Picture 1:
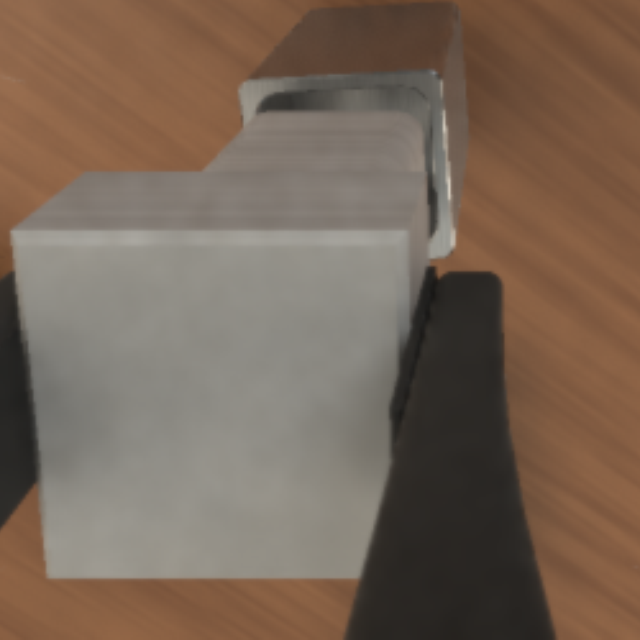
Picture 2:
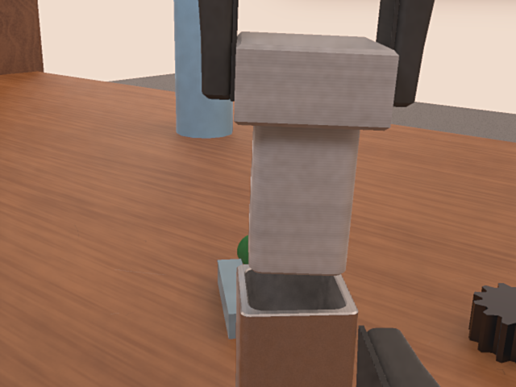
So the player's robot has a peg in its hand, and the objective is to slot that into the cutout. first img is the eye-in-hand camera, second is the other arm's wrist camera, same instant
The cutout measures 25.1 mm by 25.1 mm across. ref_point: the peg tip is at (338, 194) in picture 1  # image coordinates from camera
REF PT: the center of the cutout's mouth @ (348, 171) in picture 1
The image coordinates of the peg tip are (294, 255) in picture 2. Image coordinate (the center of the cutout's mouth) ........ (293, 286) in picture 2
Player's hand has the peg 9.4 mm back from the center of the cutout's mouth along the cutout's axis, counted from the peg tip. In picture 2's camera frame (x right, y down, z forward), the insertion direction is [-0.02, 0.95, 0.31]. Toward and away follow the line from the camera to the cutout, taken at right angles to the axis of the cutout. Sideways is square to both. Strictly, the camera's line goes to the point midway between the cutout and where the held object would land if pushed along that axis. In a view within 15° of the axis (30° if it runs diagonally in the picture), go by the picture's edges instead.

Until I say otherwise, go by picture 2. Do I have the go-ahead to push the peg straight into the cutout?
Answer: No. Twist the peg 2.9° anticlockwise, as seen from its back end. Then guide it straight in.
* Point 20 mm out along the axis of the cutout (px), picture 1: (324, 226)
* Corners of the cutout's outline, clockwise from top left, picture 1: (254, 95), (426, 86), (438, 245), (272, 255)
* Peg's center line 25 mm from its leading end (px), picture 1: (297, 269)
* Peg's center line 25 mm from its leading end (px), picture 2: (300, 165)
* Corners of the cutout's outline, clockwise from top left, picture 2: (244, 267), (330, 266), (348, 308), (250, 310)
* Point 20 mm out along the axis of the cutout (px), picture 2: (296, 217)
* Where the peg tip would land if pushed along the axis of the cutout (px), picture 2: (293, 286)
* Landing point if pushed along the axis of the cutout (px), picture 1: (348, 170)

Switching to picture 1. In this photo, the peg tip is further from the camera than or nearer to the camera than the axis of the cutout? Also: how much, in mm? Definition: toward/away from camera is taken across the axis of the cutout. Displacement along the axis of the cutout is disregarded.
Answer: Nearer, 0.2 mm
